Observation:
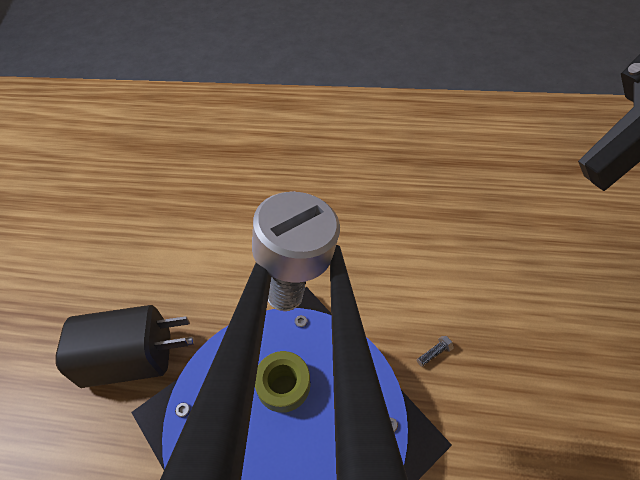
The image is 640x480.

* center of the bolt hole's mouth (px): (281, 377)
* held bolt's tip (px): (284, 296)
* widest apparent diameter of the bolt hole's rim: 30 px
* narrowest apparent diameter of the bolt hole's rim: 29 px
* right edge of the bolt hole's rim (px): (296, 374)
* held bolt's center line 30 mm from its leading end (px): (294, 238)
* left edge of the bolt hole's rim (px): (267, 380)
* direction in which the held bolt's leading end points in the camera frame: [-0.15, 0.62, 0.77]
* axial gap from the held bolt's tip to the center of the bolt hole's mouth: 71 mm
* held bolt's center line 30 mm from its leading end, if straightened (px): (277, 243)

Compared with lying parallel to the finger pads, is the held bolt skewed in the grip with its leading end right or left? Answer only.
left

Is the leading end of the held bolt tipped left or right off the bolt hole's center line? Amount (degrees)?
left, 9°

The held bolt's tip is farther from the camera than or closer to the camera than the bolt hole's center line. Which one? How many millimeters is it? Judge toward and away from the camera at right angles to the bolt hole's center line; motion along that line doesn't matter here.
farther, 3 mm

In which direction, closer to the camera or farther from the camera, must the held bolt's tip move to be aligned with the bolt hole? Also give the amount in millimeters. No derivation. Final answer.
closer, 3 mm

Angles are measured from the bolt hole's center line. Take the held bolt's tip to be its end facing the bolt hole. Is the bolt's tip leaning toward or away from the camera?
It's leaning toward the camera.

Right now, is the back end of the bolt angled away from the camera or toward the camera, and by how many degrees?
Away from the camera, 2 degrees
